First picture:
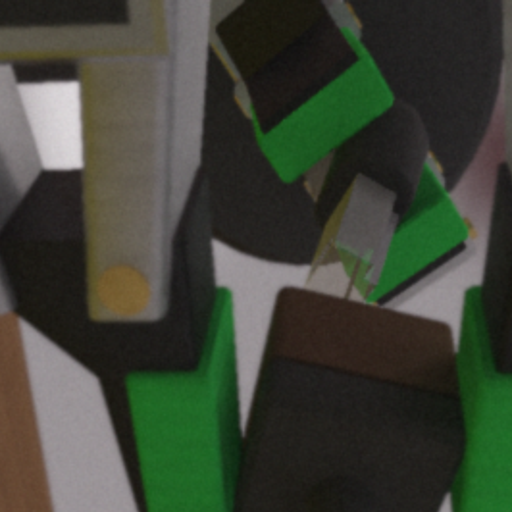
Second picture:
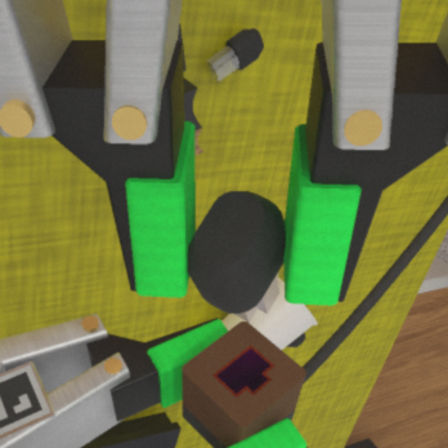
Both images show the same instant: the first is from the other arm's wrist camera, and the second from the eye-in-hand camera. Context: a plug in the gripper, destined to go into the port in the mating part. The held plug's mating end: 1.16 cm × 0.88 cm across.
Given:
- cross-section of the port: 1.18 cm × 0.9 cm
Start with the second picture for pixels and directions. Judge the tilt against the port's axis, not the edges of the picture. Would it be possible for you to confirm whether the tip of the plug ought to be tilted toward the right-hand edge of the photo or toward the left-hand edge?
It ought to be tilted toward the left-hand edge.

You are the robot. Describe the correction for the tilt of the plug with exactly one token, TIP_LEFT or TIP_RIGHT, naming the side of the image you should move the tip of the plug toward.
TIP_LEFT

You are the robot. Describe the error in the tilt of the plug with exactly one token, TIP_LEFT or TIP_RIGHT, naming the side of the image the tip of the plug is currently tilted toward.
TIP_RIGHT

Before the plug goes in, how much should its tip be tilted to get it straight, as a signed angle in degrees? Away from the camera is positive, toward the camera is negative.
-24°

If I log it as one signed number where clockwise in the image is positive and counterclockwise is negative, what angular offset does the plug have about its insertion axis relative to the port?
-13°

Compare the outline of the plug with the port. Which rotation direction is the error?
Counterclockwise

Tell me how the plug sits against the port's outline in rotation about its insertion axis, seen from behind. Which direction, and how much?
Counterclockwise, 13 degrees

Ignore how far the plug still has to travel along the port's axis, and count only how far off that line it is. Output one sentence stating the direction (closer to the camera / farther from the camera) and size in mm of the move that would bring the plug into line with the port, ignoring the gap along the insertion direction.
Move it 0.8 mm closer to the camera.

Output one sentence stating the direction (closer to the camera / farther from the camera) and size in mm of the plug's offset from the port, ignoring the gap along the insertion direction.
The plug is 0.8 mm farther from the camera.

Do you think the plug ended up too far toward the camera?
No

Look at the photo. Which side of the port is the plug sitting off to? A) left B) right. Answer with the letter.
A

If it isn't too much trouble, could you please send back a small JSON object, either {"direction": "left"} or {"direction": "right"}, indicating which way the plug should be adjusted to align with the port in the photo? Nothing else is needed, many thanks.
{"direction": "right"}

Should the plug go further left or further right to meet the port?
right
